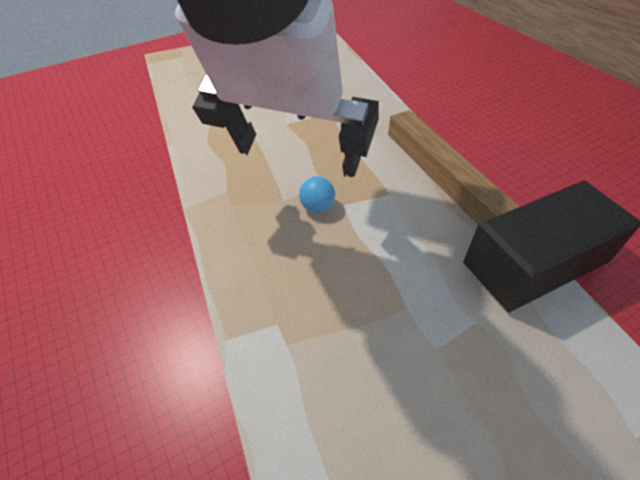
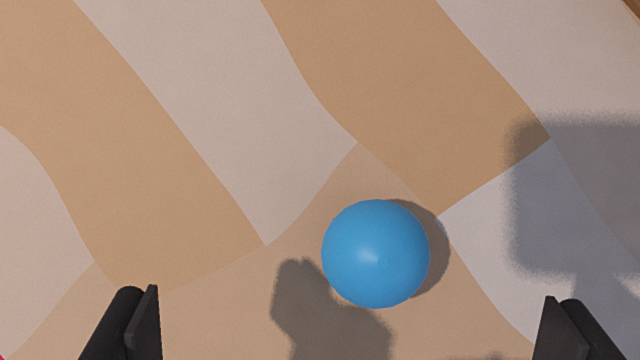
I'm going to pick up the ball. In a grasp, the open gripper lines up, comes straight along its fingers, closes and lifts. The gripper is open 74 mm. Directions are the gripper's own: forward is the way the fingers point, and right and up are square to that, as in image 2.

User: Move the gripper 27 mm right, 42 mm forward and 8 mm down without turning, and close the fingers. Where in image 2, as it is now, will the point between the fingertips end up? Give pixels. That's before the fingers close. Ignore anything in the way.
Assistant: (436, 261)

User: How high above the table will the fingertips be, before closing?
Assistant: 17 mm

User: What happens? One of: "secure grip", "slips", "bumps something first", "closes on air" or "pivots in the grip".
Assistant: secure grip

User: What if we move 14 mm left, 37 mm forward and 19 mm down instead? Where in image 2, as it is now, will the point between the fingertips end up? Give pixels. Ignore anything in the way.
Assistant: (286, 302)

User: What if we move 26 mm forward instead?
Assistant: (343, 263)

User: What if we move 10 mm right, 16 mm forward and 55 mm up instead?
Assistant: (415, 39)

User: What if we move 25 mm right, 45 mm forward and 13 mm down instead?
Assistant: (424, 274)

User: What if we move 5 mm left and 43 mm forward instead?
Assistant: (319, 232)
